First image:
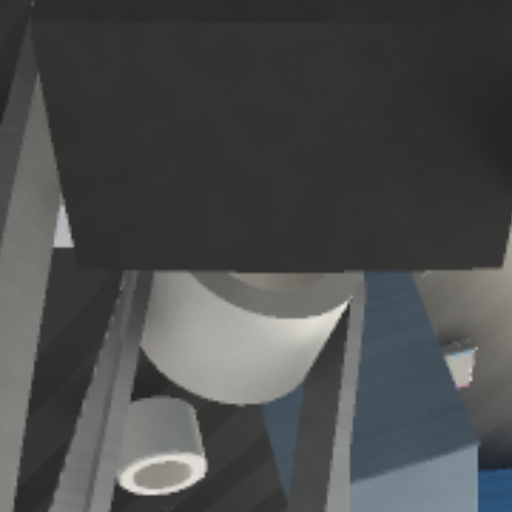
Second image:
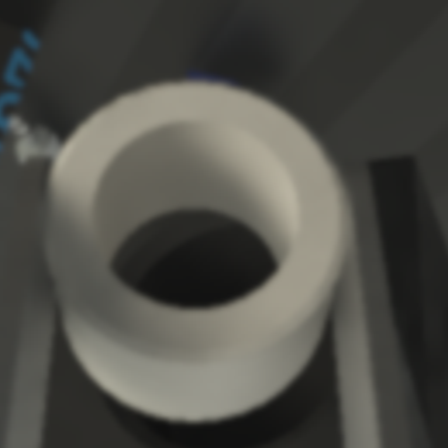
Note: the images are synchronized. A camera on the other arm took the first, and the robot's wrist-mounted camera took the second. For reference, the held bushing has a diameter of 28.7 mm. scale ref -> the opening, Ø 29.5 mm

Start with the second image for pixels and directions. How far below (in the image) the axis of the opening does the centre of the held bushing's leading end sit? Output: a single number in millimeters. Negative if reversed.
1.8
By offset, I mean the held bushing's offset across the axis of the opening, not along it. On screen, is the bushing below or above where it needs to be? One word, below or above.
below
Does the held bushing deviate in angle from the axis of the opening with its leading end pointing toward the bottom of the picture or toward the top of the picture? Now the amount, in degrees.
5 degrees up
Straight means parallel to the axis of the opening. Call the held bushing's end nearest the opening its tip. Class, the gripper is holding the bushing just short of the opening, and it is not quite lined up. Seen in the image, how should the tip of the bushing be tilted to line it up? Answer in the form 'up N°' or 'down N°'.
down 5°
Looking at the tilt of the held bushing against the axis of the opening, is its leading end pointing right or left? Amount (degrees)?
19 degrees left
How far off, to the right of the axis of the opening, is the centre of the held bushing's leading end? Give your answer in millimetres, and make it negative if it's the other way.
1.1
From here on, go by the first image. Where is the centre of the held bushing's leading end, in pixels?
(266, 239)
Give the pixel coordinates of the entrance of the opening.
(273, 158)
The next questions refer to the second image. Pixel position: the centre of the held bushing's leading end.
(194, 290)
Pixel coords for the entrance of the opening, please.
(225, 328)
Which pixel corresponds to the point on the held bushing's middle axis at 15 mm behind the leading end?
(194, 237)
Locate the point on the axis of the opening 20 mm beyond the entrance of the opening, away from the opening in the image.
(168, 255)
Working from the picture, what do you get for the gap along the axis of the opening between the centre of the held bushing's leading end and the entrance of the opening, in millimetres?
14.7
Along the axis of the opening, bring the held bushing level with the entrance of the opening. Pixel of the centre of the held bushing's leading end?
(234, 341)
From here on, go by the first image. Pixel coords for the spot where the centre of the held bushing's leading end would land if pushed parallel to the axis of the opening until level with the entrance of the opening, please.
(264, 168)
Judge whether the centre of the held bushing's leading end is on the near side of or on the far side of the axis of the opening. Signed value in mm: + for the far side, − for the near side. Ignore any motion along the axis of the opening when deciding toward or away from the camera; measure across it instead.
-1.8
